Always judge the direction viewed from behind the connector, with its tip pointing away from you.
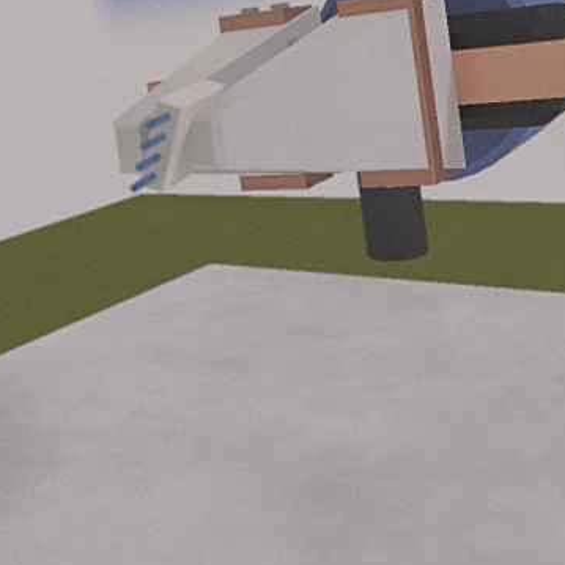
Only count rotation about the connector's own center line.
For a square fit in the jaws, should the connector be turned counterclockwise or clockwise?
clockwise
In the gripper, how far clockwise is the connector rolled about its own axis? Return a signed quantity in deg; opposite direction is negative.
-24
